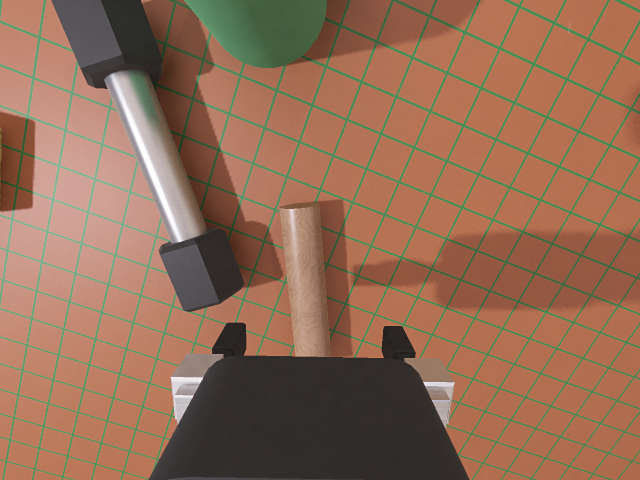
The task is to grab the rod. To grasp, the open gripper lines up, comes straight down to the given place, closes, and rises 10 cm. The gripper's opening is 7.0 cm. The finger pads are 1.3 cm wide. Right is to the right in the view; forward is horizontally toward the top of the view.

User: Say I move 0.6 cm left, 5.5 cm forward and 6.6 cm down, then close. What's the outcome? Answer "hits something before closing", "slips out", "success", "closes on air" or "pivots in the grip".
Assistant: success

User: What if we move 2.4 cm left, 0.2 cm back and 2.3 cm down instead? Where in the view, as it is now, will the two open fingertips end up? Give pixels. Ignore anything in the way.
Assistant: (214, 318) and (333, 320)

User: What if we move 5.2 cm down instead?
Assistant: (263, 294) and (367, 296)
